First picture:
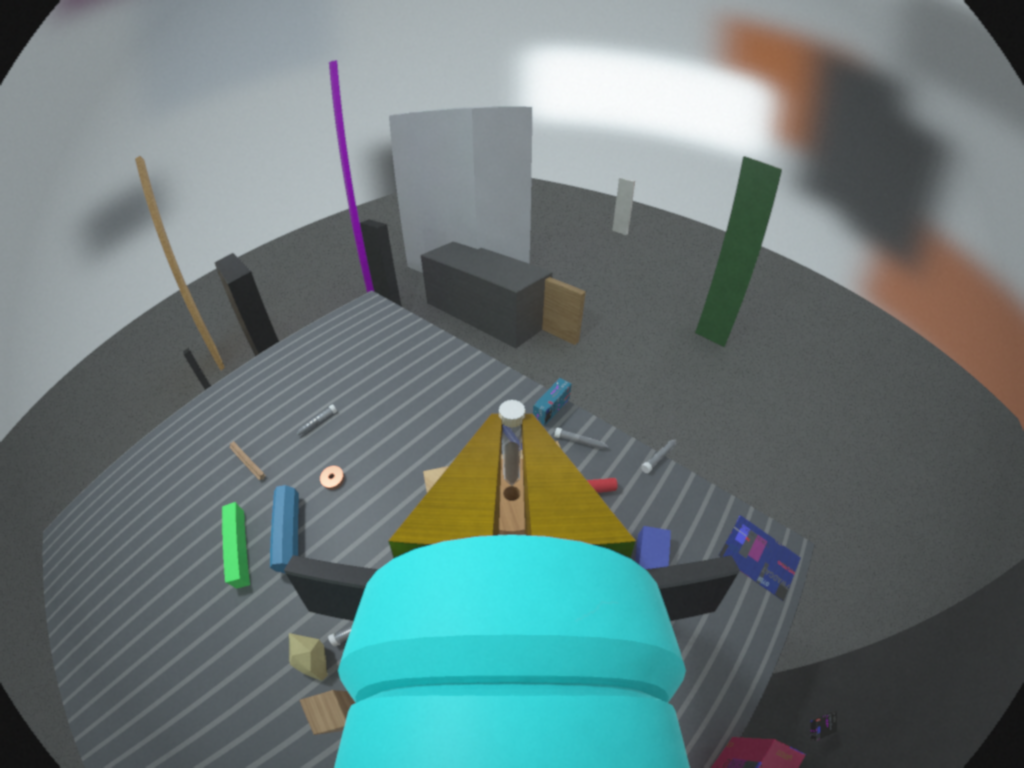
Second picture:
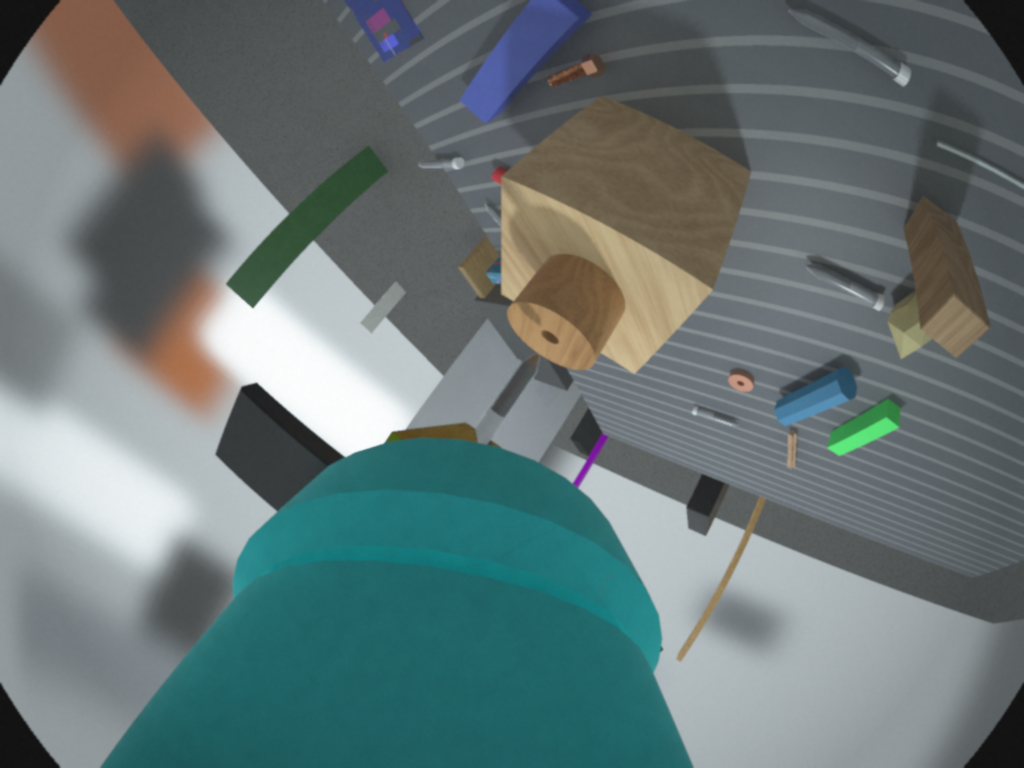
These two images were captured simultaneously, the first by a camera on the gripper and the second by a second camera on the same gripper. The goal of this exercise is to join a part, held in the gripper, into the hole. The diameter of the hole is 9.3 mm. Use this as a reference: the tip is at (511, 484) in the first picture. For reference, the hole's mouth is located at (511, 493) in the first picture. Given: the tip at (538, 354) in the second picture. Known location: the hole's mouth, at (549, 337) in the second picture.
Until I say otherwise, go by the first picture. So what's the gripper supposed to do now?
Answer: It's lined up and straight, so guide it straight in.
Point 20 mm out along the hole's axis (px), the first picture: (511, 473)
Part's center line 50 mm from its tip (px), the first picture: (512, 420)
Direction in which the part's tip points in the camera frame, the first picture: [0.00, 0.72, 0.69]
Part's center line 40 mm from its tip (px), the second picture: (486, 429)
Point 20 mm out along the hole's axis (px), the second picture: (525, 372)
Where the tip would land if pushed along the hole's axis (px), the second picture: (549, 337)
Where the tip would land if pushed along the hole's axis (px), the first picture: (511, 493)
